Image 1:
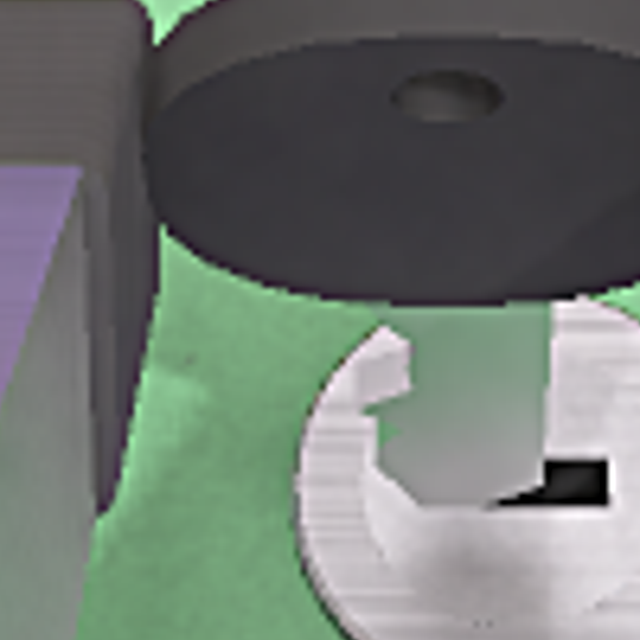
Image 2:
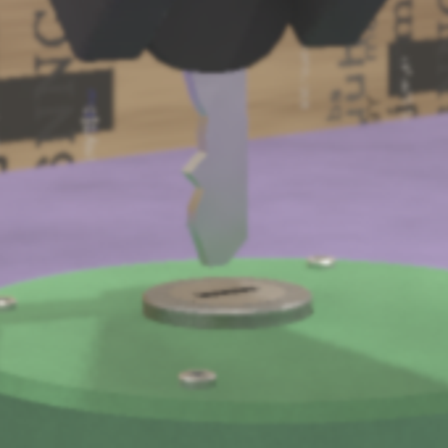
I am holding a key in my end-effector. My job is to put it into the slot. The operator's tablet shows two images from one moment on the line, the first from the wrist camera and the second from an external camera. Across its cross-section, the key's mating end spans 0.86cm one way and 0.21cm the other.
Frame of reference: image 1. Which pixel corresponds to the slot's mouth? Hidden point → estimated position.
(515, 482)
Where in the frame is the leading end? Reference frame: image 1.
(447, 487)
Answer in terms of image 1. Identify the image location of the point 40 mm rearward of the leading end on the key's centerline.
(447, 83)
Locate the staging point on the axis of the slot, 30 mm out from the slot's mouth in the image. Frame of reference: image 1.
(527, 207)
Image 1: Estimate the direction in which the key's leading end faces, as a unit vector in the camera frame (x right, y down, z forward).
[0.00, 0.44, 0.90]
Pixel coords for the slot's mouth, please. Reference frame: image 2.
(227, 292)
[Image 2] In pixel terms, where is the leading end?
(213, 264)
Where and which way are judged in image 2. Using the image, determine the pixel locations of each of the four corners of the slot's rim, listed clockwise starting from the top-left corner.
(191, 294), (251, 286), (262, 290), (202, 298)
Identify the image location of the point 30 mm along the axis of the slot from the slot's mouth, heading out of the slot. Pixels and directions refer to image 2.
(226, 54)
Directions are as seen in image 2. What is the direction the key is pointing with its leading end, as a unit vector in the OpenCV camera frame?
[0.01, 0.99, 0.14]
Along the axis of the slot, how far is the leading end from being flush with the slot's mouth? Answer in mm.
4 mm
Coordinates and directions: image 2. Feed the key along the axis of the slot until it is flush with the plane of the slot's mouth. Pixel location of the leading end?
(214, 298)
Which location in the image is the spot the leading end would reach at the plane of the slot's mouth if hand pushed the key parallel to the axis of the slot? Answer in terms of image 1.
(447, 520)
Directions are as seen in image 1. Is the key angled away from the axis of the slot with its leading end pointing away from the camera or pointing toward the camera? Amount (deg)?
0 degrees
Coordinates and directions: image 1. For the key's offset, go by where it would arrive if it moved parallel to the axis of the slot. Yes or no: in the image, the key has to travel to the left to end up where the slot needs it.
No
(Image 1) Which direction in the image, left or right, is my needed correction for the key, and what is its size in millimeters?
Right, 3 mm
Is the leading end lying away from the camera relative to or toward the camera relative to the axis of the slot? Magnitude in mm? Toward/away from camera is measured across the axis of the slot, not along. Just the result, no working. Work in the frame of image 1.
Toward, 2 mm
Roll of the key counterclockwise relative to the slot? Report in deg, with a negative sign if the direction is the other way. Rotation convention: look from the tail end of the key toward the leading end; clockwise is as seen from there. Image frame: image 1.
0
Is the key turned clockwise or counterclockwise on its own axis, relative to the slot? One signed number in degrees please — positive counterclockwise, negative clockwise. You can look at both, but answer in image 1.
0
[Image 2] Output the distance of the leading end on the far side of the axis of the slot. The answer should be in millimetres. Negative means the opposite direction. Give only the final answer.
-3
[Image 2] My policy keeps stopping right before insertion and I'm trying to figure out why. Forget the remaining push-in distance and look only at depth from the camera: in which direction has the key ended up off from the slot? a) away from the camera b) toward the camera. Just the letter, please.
b
